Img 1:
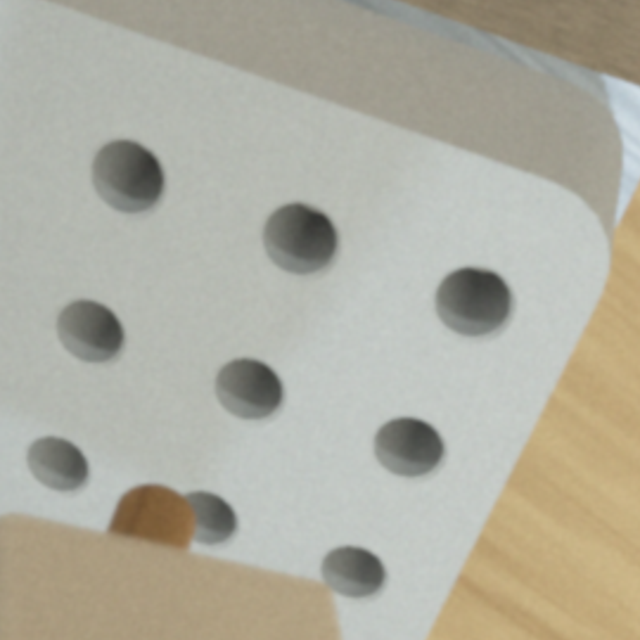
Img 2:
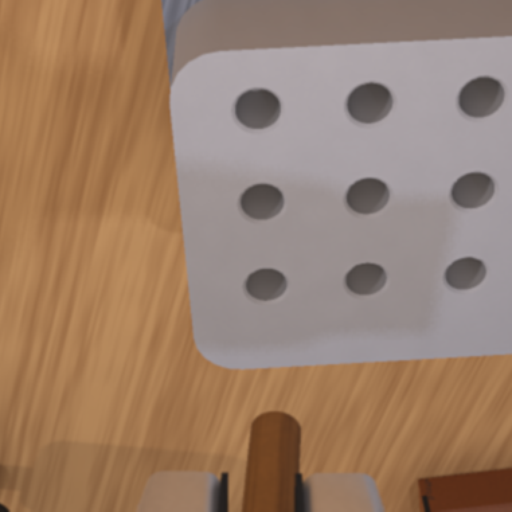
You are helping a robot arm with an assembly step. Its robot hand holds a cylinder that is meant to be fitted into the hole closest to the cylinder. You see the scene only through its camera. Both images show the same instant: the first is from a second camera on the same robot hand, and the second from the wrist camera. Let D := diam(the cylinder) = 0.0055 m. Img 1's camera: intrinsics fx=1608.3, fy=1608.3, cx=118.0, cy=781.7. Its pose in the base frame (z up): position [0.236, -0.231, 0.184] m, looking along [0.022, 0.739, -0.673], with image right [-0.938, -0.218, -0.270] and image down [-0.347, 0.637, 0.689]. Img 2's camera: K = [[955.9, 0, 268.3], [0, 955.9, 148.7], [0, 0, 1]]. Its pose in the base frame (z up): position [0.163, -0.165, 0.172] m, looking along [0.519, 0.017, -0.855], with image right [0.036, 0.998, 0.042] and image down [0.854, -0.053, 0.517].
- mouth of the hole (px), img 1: (298,242)
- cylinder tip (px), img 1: (154,520)
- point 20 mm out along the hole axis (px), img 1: (245,366)
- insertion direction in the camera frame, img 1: [0.27, -0.69, 0.67]
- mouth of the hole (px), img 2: (262,203)
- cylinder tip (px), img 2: (275,430)
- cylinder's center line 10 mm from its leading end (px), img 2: (270,504)
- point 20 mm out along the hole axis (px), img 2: (268,293)
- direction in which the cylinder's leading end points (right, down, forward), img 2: [0.06, -0.47, 0.88]
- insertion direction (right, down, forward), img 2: [-0.04, -0.52, 0.85]
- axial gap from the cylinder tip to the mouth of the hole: 40.9 mm
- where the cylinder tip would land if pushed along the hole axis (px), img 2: (262,212)
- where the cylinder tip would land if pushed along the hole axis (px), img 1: (280,234)
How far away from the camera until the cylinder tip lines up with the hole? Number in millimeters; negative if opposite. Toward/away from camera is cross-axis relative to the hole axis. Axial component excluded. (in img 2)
-1.6
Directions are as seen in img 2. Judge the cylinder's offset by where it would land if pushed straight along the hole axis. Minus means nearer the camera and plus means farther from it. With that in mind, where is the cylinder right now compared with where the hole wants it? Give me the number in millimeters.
+1.6 mm
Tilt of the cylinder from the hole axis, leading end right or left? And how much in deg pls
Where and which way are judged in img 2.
6° right
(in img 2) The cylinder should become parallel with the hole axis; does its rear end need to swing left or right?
right
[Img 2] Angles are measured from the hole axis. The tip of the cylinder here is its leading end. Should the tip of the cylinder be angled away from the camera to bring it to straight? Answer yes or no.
no
